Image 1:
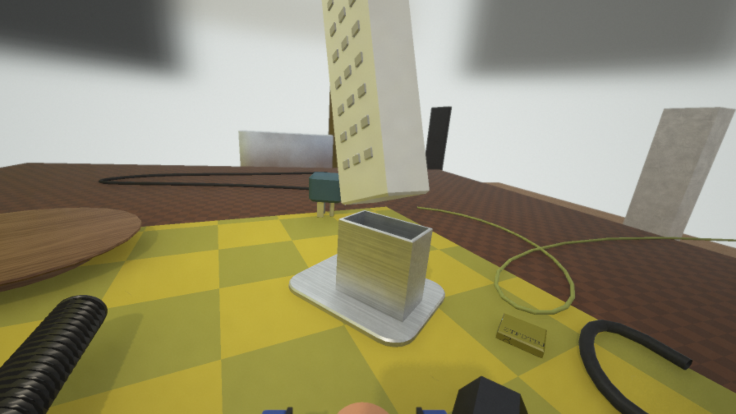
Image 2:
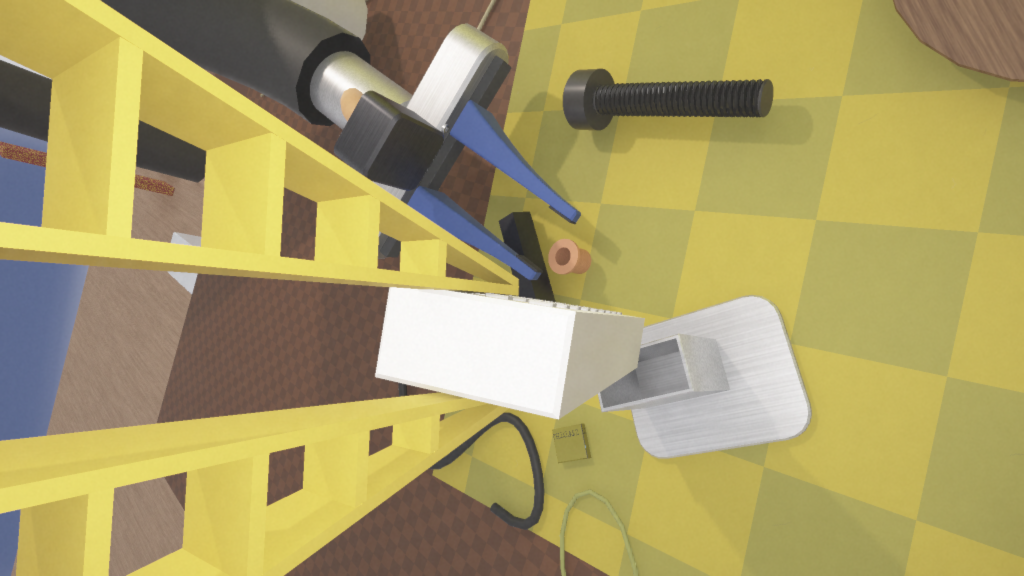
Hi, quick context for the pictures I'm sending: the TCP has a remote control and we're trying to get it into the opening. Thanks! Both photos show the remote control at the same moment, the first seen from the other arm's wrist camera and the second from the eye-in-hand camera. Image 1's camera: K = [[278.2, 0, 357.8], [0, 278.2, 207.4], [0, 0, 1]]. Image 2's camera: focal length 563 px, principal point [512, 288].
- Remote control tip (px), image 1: [381, 199]
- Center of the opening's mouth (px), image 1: [384, 223]
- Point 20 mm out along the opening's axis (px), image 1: [388, 184]
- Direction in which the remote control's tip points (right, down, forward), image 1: [0.10, 0.99, -0.03]
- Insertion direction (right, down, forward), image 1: [-0.06, 0.96, 0.29]
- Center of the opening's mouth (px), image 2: [638, 374]
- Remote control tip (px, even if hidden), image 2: [593, 334]
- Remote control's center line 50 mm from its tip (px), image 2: [563, 337]
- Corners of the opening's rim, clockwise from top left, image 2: [593, 361], [676, 338], [689, 388], [603, 408]
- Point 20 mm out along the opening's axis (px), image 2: [614, 374]
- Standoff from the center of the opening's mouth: 17 mm
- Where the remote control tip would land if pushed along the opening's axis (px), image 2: [614, 336]
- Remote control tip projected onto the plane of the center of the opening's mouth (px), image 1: [377, 237]
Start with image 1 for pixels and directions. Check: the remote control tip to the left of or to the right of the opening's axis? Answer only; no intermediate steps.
Left
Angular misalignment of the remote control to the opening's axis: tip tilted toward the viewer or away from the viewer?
Toward
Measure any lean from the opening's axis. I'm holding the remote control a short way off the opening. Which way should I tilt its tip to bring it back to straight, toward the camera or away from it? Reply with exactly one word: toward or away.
away
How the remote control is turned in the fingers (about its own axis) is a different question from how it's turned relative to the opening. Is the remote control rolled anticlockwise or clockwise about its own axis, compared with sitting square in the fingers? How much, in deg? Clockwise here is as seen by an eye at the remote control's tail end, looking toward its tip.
Clockwise, 7 deg
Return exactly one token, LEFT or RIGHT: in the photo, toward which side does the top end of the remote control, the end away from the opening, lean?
LEFT
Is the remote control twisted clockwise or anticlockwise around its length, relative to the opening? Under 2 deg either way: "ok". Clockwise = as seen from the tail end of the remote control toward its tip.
Clockwise
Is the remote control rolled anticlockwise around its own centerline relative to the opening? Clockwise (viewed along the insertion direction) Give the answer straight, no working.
No
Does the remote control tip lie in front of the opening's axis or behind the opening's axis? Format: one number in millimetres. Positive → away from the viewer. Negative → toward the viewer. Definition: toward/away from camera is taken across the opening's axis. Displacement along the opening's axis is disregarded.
-19
